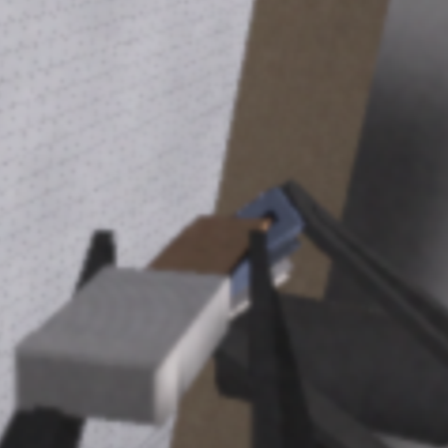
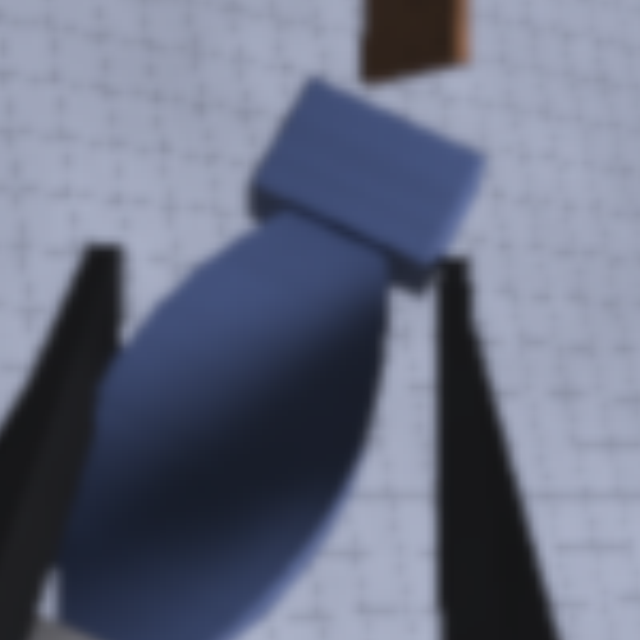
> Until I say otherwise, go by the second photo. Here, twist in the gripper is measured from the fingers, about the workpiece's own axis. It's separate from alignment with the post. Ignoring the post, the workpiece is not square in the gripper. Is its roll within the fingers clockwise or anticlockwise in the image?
Clockwise
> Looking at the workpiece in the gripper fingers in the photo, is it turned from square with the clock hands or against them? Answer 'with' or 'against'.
with
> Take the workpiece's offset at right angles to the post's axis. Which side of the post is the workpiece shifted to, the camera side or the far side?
The camera side, 3.7 mm.
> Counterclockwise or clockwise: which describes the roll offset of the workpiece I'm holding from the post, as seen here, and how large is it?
Clockwise, 39°.
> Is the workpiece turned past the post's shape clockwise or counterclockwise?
clockwise
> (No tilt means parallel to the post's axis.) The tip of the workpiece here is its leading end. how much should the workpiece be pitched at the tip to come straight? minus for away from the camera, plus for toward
+13°
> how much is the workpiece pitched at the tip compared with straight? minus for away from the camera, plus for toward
-13°
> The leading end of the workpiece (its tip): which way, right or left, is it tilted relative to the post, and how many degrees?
Right, 25°
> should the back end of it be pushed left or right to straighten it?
right
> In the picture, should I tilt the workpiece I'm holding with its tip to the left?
Yes
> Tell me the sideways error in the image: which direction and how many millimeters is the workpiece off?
Left, 1.8 mm
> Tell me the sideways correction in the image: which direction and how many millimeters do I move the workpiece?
Right, 1.8 mm
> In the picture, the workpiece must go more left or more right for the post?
More right
